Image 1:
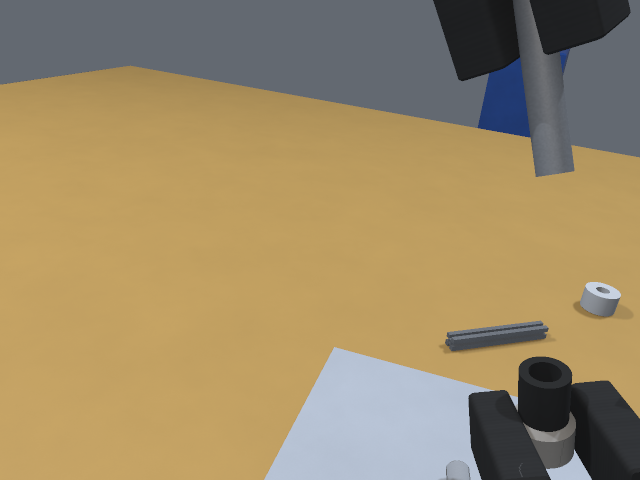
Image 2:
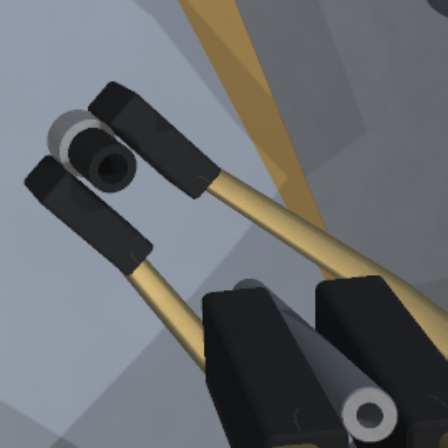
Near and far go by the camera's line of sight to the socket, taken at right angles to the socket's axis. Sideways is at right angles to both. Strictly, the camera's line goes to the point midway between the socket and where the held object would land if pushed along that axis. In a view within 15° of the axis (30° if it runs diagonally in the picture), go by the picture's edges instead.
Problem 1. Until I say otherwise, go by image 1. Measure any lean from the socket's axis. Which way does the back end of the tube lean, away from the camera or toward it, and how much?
Away from the camera, 19.0 degrees.
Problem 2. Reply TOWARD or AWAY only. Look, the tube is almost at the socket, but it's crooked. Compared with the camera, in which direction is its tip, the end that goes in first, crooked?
TOWARD
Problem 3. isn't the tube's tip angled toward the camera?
yes
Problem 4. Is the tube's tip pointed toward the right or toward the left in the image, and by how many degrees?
Toward the right, 9.0°
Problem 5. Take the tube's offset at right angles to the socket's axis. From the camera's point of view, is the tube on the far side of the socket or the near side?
The near side
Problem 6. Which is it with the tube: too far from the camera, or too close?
Too close to the camera, 6.5 mm.
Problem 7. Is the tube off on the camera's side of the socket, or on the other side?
the camera's side
